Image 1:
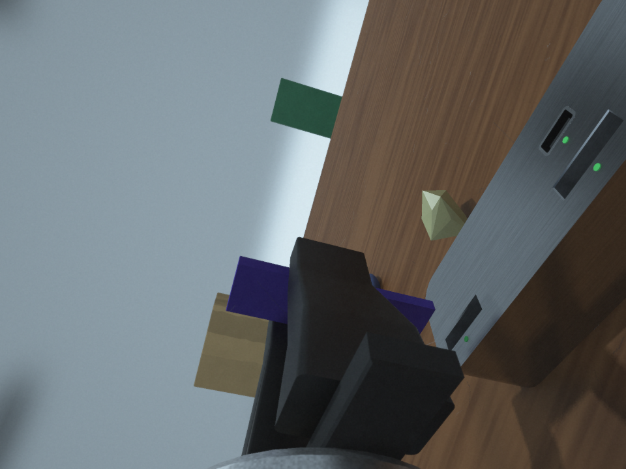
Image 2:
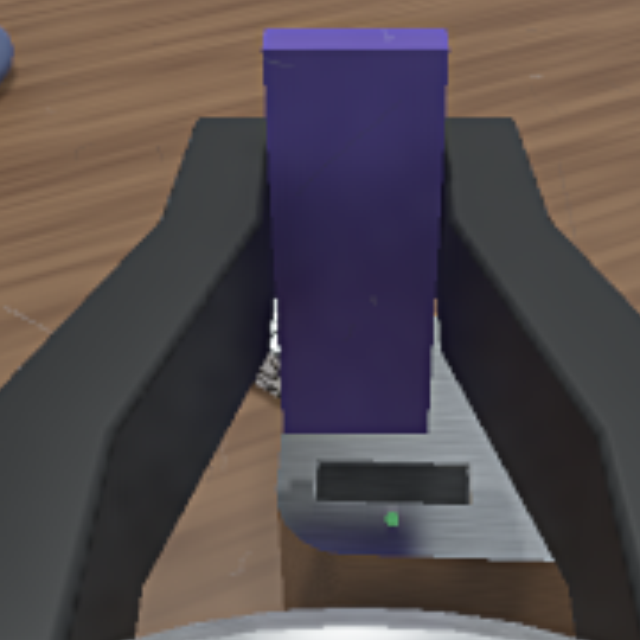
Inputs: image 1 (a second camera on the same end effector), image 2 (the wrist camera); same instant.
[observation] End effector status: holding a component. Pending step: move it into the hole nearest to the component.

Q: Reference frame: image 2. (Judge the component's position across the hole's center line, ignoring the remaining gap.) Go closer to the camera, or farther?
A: Closer.
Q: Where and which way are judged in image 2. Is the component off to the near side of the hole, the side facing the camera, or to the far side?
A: far
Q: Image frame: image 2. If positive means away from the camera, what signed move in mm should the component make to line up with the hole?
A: -0.9 mm
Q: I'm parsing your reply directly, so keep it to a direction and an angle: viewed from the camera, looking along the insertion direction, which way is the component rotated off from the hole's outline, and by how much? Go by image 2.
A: counterclockwise 2°
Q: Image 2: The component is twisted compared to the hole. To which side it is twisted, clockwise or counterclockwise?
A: Counterclockwise
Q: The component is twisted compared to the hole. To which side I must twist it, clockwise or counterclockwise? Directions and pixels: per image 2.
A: Clockwise
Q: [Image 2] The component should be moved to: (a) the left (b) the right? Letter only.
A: b
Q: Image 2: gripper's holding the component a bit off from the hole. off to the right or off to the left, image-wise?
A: to the left
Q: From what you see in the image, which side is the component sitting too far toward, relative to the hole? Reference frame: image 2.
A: The left
